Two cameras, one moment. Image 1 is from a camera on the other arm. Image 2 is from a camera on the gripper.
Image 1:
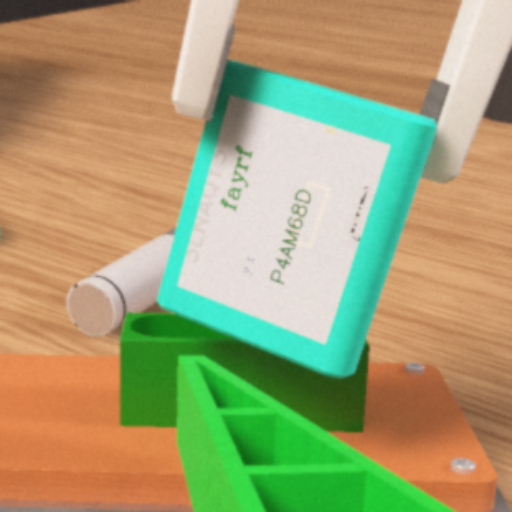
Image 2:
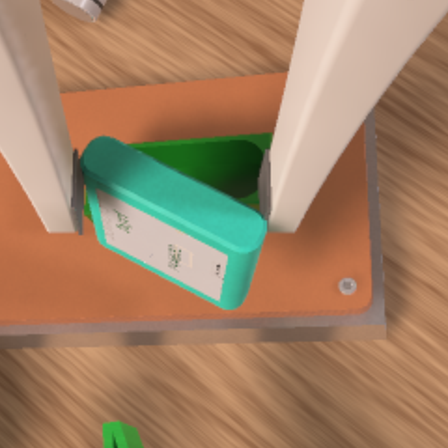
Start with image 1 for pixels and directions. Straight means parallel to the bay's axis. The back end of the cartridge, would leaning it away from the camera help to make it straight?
No
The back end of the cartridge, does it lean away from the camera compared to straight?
Yes
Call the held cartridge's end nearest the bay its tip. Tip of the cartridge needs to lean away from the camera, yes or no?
Yes
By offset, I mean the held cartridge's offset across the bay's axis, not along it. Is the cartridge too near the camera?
Yes
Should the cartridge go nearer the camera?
No
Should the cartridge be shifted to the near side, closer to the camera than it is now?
No
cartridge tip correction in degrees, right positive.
14
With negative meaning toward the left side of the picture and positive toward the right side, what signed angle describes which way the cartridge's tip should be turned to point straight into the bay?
+14°
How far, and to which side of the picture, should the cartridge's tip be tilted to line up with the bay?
14° to the right
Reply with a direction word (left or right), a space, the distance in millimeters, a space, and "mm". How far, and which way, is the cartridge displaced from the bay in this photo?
right 1.7 mm
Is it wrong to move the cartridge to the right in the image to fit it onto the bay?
Yes
